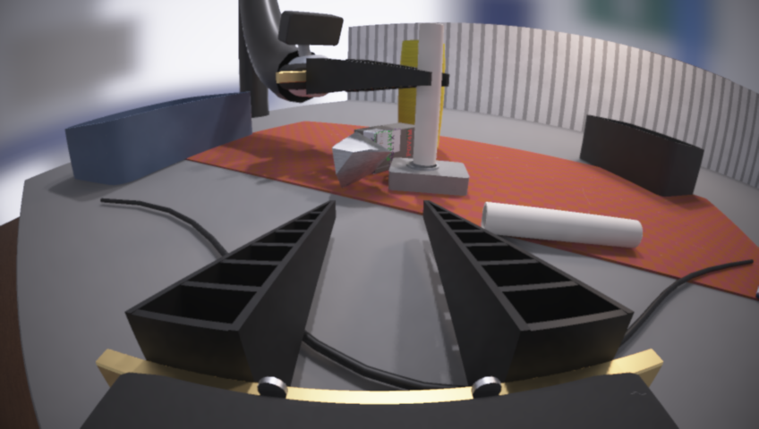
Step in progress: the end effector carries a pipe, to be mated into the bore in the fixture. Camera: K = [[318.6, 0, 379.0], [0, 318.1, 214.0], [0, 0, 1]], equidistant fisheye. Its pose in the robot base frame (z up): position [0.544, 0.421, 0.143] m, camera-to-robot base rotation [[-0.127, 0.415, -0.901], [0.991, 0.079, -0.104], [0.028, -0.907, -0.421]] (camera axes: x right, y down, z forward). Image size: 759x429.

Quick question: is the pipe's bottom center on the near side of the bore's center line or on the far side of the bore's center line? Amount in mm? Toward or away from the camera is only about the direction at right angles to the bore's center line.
Can't tell exactly from this view: probably between 12.0 mm to the near side and 1.0 mm to the far side. A closer look or another angle would help.

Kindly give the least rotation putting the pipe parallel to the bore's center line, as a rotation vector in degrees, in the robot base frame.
[0, 0, 0]

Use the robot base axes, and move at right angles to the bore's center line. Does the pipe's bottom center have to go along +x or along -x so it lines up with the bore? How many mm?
Hard to tell from this view: probably between 9.0 mm -x and 4.0 mm +x. I'd look again from closer, or from another side.

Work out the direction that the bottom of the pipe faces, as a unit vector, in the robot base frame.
[0.00, 0.00, -1.00]

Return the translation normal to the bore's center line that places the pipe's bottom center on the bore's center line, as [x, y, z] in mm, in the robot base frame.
[-1.0, -0.9, 0.0]
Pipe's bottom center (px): [424, 162]
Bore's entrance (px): [422, 164]
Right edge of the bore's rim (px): [437, 165]
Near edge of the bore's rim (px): [422, 168]
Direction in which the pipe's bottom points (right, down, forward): [-0.03, 0.91, 0.42]
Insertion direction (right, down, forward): [-0.03, 0.91, 0.42]
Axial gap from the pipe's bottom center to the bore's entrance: 1.7 mm
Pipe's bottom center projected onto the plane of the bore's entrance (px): [424, 164]
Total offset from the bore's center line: 1.4 mm
